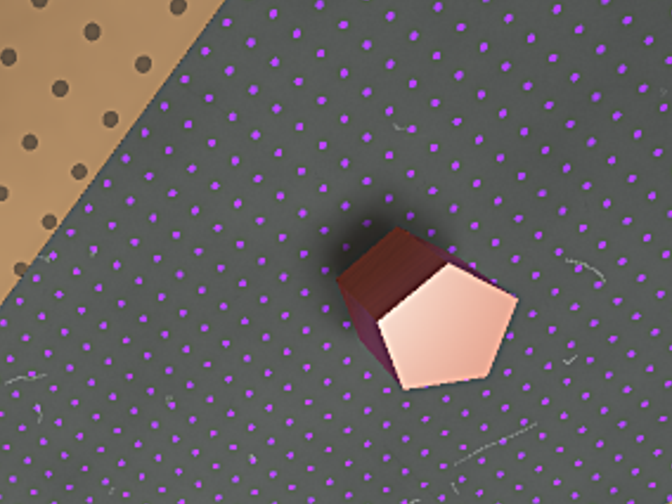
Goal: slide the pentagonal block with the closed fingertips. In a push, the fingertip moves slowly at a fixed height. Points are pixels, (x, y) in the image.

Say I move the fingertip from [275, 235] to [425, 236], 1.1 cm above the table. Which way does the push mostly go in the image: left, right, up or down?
right

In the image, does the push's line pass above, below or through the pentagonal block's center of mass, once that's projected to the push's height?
Above it

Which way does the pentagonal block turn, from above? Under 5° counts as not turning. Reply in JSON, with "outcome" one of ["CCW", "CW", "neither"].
{"outcome": "CW"}
